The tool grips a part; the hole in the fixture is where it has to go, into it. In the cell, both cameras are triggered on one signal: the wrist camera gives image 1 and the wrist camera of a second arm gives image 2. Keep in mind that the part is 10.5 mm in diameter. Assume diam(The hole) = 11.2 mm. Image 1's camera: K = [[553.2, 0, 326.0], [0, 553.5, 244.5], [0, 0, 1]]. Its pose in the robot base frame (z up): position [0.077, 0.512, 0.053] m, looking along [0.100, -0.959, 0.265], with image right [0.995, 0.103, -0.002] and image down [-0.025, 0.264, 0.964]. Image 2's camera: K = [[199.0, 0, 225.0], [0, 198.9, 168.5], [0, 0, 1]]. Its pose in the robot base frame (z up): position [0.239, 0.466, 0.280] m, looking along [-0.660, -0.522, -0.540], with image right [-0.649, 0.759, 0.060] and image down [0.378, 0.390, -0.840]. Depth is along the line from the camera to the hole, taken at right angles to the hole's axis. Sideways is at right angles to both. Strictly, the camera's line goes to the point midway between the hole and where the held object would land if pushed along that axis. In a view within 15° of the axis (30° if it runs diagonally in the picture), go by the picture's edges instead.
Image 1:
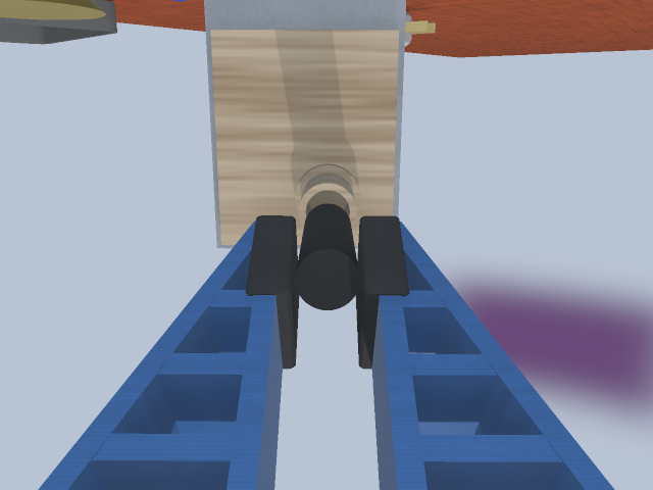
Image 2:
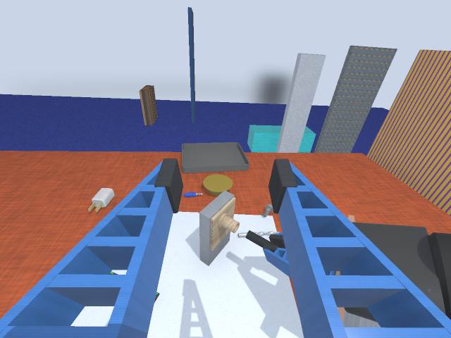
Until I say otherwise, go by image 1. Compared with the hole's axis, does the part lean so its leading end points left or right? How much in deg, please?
0°
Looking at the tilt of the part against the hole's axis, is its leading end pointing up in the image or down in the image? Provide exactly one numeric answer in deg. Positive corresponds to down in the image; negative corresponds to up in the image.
0
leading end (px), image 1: (327, 226)
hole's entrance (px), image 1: (327, 212)
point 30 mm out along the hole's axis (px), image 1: (327, 242)
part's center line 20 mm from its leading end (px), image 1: (327, 251)
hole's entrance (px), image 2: (236, 227)
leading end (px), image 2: (247, 234)
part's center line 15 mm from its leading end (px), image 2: (258, 240)
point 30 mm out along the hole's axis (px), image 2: (257, 239)
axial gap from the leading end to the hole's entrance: 16.2 mm
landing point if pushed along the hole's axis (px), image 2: (236, 227)
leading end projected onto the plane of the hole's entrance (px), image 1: (327, 211)
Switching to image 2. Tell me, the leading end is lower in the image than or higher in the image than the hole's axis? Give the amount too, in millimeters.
0.1 mm lower
